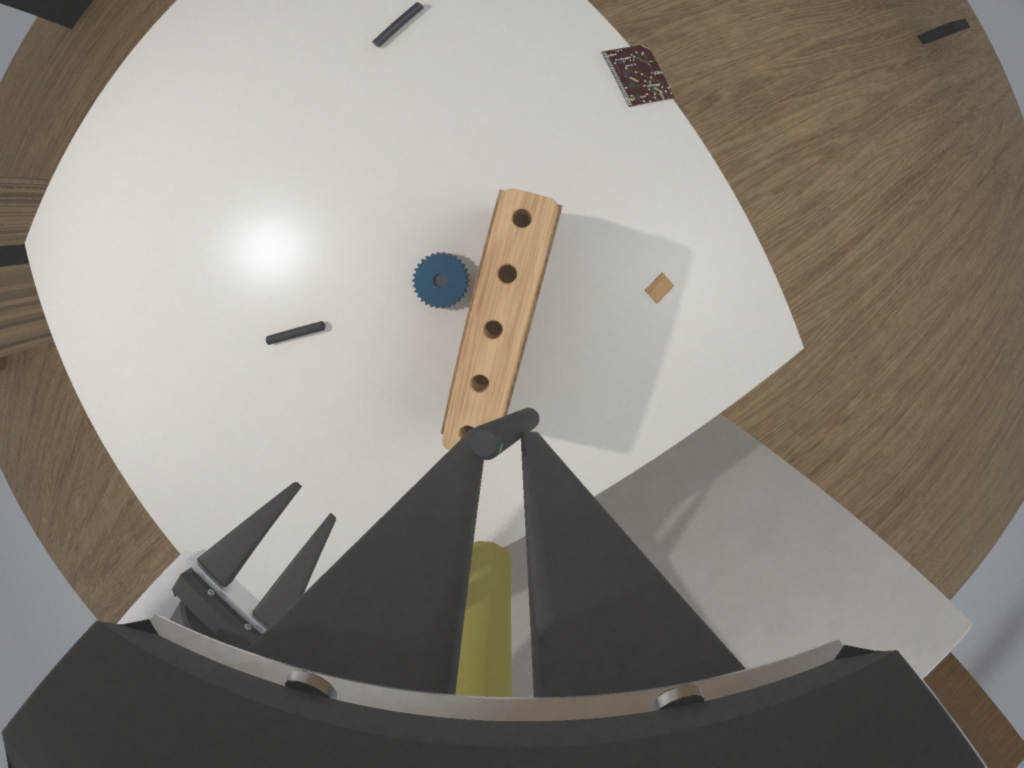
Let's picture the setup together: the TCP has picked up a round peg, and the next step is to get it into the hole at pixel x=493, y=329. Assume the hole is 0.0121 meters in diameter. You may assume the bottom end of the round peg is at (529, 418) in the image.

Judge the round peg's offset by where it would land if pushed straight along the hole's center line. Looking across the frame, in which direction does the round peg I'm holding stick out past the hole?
To the right.
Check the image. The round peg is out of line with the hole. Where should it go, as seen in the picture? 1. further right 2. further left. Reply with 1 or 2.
2
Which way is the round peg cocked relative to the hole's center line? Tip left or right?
Right
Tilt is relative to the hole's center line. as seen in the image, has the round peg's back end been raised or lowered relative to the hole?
it's been raised.
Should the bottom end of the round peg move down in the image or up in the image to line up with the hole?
Up
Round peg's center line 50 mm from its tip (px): (502, 433)
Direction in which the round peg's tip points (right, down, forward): [0.21, -0.01, 0.98]
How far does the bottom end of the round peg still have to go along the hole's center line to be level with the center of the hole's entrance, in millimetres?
Hard to tell when looking along the axis: about 75 to 101 mm. A side view would settle it.
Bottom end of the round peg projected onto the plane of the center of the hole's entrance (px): (523, 372)
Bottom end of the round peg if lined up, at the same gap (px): (484, 356)
